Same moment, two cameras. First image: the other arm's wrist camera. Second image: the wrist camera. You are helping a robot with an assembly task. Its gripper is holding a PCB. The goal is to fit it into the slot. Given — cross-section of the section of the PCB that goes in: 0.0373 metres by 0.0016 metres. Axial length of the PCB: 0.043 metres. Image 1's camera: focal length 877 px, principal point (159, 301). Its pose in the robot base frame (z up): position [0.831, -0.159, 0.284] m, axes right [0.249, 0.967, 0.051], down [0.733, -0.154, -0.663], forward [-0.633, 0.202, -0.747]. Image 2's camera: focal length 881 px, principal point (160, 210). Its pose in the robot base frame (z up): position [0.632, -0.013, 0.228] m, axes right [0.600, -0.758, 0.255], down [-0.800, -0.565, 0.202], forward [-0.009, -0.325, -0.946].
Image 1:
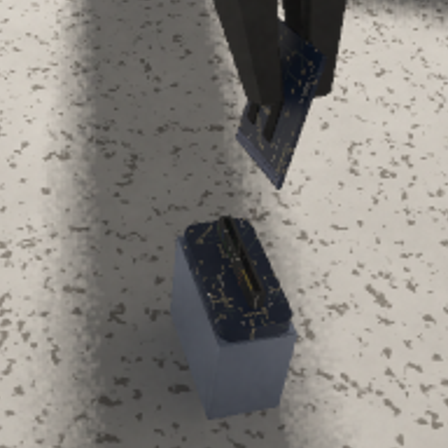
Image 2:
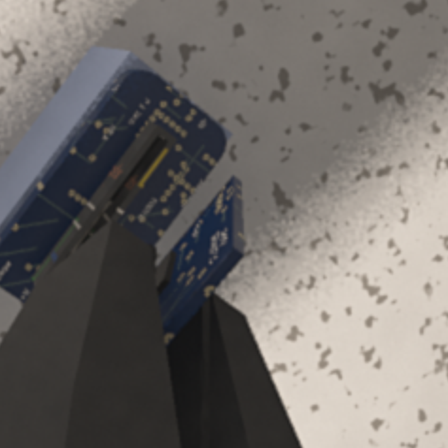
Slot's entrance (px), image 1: (241, 253)
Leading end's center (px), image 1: (256, 162)
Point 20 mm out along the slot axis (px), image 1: (248, 212)
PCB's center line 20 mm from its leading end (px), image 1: (275, 105)
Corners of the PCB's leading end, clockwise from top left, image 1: (234, 138), (239, 138), (280, 190), (276, 189)
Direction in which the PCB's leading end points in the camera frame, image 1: [-0.24, 0.82, 0.52]
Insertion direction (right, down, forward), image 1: [-0.05, 0.66, 0.75]
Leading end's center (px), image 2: (160, 268)
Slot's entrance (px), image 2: (106, 213)
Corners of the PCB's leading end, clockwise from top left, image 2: (233, 174), (241, 181), (92, 357), (84, 351)
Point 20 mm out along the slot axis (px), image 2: (128, 236)
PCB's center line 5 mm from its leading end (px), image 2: (158, 278)
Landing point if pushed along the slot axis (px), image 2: (107, 213)
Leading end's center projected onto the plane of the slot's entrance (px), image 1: (241, 253)

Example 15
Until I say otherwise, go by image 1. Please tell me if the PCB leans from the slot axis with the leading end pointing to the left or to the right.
Left

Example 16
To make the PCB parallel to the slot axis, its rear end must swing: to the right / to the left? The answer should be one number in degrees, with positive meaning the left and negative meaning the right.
8

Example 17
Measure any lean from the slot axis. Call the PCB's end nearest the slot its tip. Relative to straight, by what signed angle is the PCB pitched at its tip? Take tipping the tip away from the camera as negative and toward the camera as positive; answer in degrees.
+18°

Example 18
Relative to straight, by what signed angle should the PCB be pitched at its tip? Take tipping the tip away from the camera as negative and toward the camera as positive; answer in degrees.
-18°

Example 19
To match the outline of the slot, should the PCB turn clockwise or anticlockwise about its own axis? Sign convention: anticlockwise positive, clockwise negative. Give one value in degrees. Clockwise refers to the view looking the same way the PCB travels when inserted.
0

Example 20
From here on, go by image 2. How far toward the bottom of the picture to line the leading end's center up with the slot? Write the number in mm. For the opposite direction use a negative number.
0
